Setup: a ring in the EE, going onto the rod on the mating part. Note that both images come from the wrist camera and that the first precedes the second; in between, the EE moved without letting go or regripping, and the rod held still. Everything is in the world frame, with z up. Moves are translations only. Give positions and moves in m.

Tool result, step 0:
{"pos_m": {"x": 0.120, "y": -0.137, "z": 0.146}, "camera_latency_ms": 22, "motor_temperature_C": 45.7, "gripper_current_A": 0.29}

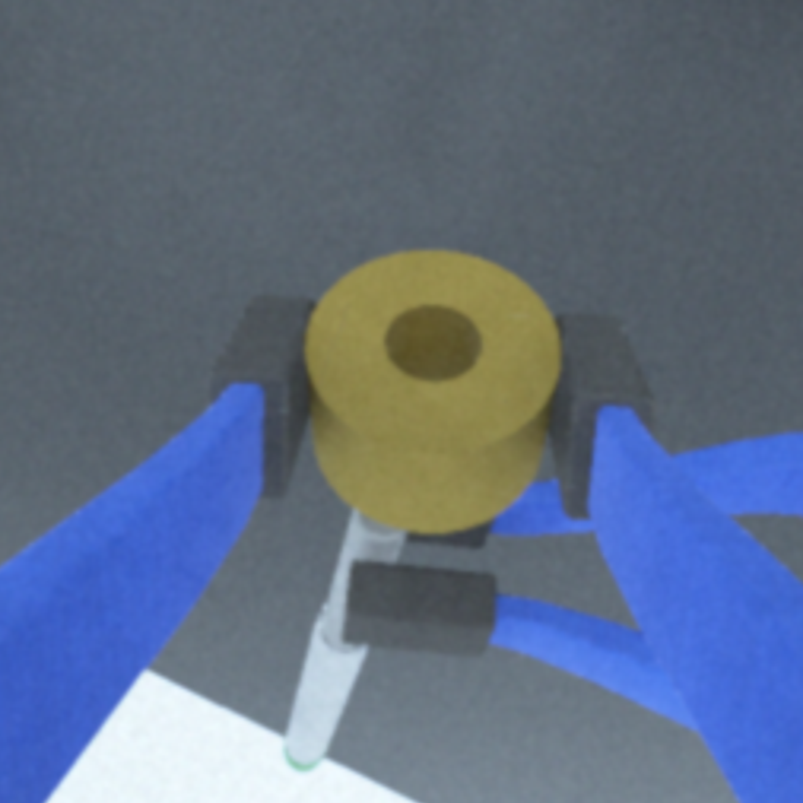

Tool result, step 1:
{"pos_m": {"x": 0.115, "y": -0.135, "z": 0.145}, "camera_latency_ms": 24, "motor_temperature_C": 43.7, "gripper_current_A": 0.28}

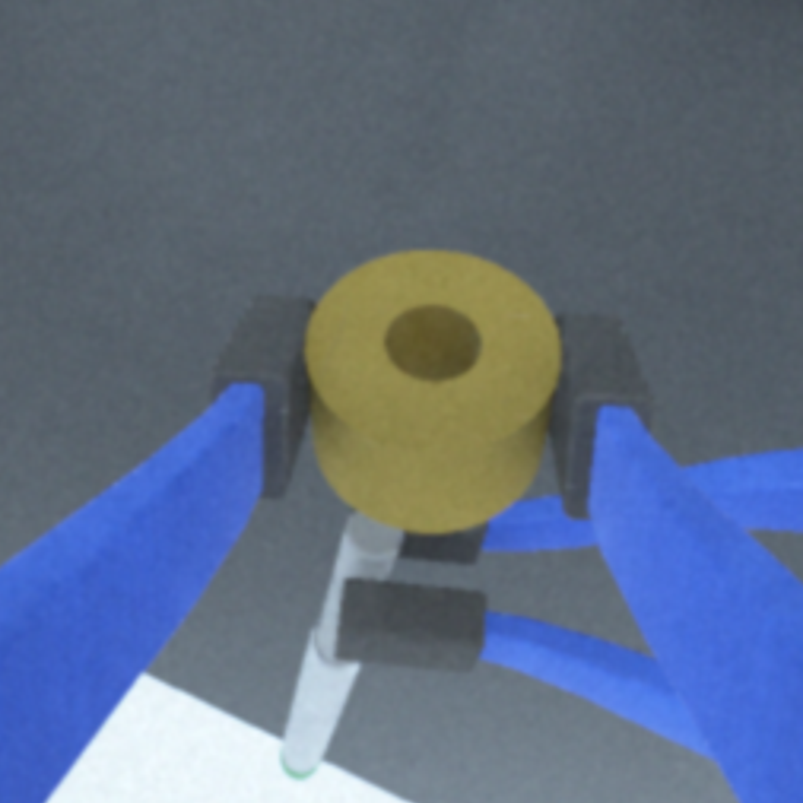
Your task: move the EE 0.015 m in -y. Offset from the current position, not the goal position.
{"x": 0.000, "y": -0.015, "z": 0.000}

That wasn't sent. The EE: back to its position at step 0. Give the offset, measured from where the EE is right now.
{"x": 0.005, "y": -0.002, "z": 0.001}
